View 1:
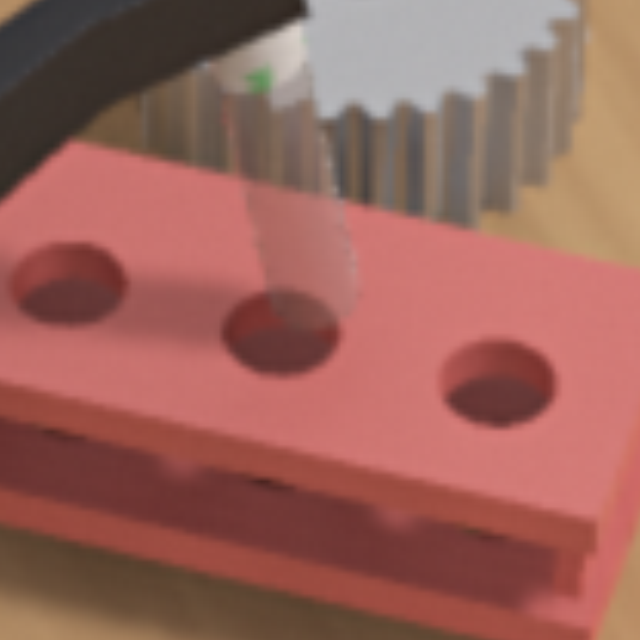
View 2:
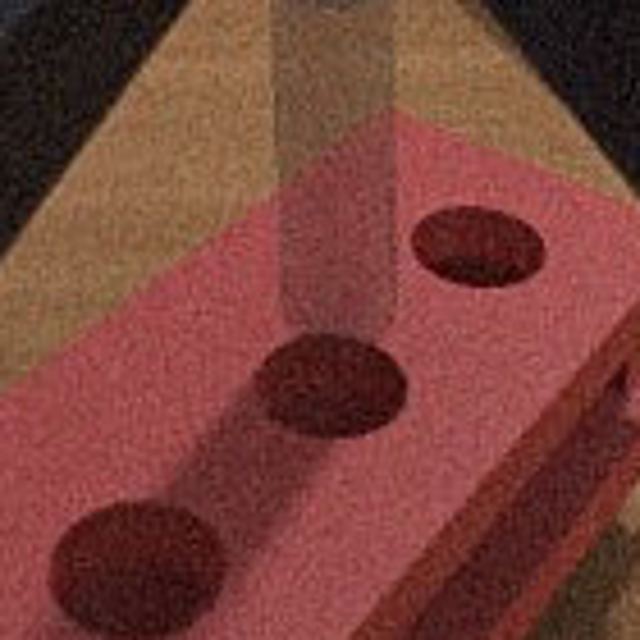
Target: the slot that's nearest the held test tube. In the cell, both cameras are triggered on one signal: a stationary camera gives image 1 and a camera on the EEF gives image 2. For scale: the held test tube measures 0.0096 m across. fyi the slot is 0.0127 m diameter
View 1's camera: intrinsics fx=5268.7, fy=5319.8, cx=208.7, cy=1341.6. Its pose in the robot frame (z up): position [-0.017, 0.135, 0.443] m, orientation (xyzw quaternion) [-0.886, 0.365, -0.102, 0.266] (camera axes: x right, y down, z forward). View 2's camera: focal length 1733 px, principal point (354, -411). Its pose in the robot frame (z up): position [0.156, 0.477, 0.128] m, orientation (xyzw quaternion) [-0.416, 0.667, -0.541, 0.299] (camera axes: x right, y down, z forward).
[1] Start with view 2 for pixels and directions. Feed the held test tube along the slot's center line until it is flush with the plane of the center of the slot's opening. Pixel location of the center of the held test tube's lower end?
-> (337, 354)

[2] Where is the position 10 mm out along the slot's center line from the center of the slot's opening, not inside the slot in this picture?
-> (337, 277)

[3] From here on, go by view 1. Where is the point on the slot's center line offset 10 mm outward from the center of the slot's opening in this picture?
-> (281, 265)

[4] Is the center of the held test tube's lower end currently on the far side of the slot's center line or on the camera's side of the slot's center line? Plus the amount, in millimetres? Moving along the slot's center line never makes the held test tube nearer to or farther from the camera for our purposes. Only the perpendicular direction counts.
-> Far side, 1 mm

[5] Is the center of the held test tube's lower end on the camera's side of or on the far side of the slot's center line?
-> Far side

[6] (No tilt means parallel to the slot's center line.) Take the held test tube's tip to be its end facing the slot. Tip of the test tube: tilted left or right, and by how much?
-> Right by 10°

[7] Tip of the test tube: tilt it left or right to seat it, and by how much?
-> Left by 10°

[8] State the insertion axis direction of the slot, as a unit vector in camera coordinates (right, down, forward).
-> [0.01, 0.55, 0.84]

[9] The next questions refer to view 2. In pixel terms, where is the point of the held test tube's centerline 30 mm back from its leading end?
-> (332, 16)

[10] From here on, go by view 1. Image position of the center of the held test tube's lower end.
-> (317, 300)

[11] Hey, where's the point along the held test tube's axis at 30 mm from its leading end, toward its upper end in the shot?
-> (265, 89)

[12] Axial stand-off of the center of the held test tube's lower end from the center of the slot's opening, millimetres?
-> 4 mm

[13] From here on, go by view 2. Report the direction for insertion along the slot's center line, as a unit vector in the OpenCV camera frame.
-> [-0.05, 0.97, 0.24]

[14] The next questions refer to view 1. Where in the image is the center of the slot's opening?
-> (281, 333)

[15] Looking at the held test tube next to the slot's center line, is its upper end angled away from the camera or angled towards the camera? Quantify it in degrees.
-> Away, 1 degree

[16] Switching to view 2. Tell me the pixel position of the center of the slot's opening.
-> (331, 384)

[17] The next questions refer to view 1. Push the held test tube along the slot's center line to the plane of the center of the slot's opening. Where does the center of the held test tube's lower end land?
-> (317, 328)

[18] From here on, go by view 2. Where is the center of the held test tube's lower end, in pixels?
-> (339, 311)
